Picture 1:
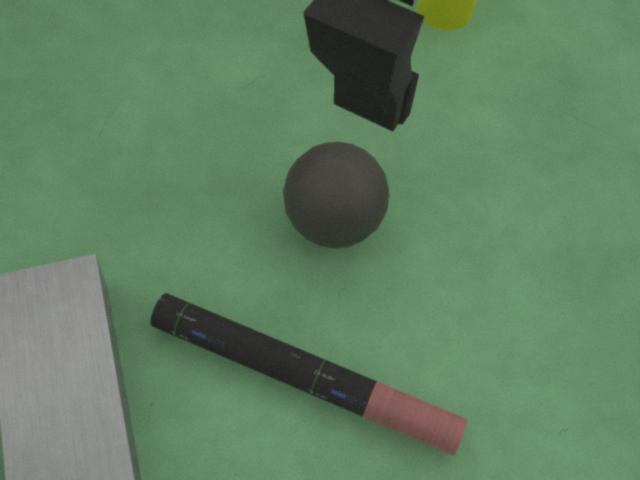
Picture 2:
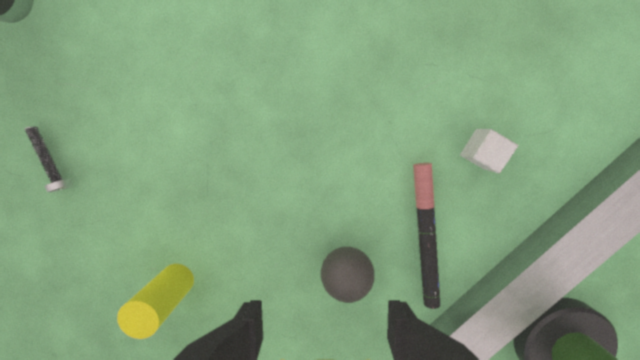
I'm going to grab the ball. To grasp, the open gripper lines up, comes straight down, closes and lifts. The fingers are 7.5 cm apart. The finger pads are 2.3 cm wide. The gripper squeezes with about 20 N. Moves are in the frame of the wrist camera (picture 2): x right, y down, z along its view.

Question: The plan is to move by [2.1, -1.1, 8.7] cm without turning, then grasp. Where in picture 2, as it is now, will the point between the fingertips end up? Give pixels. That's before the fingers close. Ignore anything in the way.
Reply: [346, 262]

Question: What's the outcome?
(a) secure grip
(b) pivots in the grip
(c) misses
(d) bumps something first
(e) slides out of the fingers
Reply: a

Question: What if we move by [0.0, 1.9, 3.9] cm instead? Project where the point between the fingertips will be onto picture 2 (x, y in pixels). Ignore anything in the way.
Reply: [324, 320]
